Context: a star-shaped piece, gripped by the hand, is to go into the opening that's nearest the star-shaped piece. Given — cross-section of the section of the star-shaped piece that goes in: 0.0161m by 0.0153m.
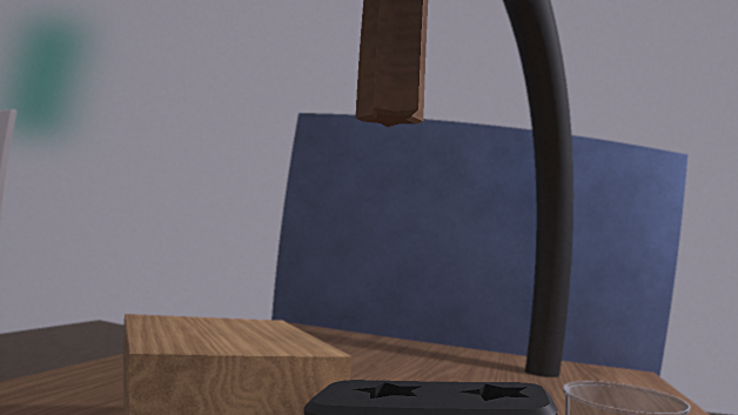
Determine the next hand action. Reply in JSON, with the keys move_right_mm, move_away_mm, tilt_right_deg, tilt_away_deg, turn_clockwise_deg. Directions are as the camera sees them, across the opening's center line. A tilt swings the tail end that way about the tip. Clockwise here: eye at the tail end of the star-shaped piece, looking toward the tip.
{"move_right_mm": 0.0, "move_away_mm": 0.0, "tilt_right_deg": 0, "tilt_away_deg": 0, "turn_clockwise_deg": 0}
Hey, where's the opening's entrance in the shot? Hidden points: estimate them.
(389, 390)
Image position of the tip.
(391, 120)
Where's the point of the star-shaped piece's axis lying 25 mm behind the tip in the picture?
(396, 23)
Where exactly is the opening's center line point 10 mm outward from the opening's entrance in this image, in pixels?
(388, 347)
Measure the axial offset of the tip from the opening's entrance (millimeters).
61.7 mm
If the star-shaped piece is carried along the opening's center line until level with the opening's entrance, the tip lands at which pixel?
(389, 390)
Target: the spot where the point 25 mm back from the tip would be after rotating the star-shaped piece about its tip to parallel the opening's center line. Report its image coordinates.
(395, 23)
